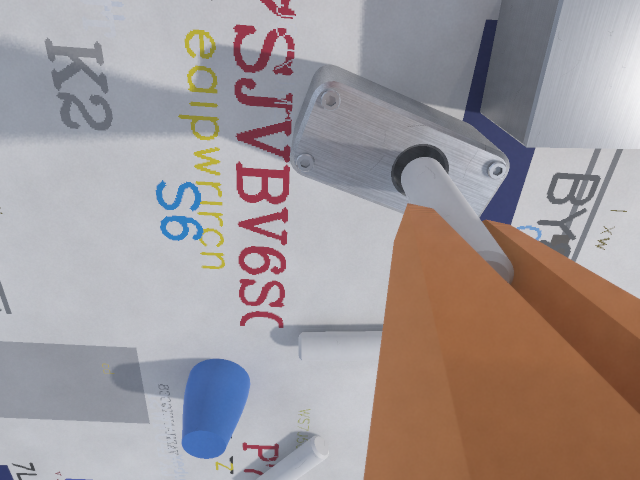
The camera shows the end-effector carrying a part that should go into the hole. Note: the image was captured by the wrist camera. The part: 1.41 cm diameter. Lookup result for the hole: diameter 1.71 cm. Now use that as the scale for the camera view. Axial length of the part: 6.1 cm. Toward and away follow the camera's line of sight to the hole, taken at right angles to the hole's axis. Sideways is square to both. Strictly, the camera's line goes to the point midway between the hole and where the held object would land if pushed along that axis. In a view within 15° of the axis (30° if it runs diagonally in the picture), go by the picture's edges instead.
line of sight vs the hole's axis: 24.4°
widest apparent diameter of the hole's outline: 54 px
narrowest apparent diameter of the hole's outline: 47 px
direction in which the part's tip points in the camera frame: [-0.01, -0.49, 0.87]
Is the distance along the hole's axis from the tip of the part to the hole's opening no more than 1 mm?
yes
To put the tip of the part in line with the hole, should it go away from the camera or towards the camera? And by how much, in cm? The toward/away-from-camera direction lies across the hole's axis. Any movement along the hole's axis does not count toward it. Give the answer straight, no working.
towards, 0.1 cm
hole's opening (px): [419, 172]
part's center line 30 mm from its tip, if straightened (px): [444, 216]
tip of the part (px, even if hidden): [421, 175]
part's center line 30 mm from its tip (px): [444, 216]
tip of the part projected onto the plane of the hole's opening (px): [421, 175]
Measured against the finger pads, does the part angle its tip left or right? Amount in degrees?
left, 0.2°
